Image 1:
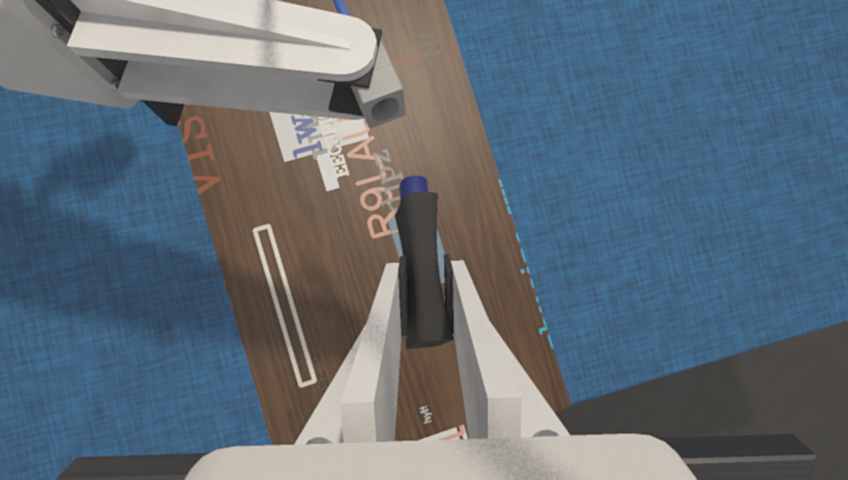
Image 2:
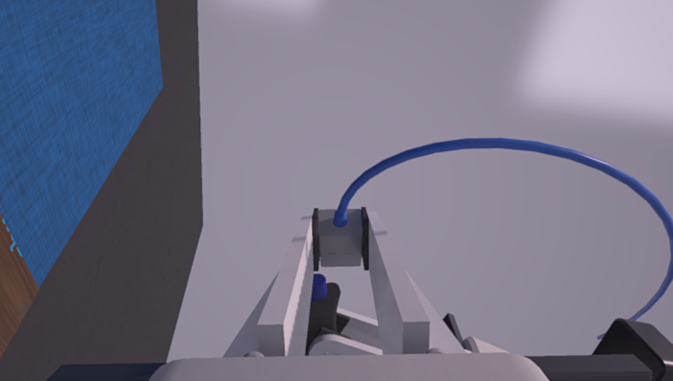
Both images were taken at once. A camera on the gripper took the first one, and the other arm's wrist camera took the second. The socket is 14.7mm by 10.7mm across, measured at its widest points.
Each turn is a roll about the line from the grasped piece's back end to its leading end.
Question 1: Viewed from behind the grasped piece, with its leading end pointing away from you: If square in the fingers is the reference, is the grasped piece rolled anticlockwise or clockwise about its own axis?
clockwise
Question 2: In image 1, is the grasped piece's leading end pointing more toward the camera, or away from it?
away
